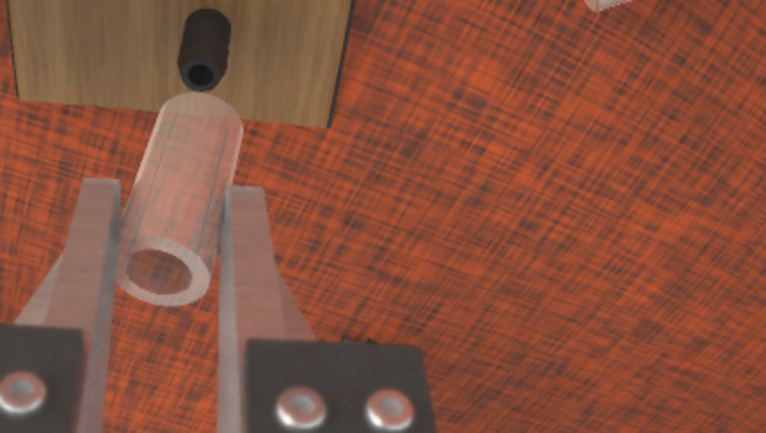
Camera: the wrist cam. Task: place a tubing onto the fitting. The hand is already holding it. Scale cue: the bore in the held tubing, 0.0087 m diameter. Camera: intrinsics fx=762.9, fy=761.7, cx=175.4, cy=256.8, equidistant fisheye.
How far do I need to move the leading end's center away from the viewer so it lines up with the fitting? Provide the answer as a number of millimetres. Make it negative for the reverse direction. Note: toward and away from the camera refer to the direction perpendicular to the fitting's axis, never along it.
-3.4

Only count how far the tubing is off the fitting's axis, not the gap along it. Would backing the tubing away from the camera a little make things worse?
Yes

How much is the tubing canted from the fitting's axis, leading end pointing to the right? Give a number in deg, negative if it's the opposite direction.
+5

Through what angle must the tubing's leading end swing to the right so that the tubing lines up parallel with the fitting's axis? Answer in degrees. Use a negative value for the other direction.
-5

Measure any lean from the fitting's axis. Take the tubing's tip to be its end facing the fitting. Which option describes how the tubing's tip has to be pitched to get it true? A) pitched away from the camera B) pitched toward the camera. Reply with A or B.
A

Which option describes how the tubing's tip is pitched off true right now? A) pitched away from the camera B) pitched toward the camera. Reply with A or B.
B
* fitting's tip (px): (200, 75)
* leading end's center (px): (200, 126)
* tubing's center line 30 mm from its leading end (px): (158, 272)
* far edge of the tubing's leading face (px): (195, 157)
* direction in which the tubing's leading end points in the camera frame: [0.20, -0.73, 0.65]
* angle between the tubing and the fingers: 10°
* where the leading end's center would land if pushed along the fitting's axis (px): (205, 93)
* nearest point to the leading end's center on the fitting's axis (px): (195, 107)
